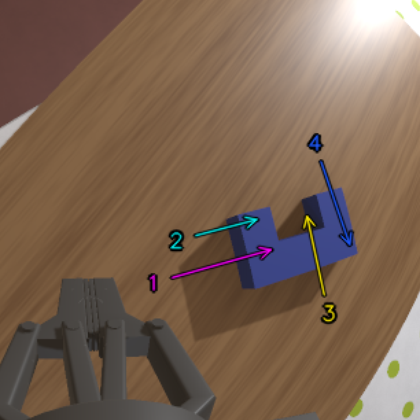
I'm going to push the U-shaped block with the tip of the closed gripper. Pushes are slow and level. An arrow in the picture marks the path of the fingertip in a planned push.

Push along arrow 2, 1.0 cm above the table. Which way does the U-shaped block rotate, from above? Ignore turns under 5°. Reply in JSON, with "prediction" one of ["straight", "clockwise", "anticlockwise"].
{"prediction": "clockwise"}
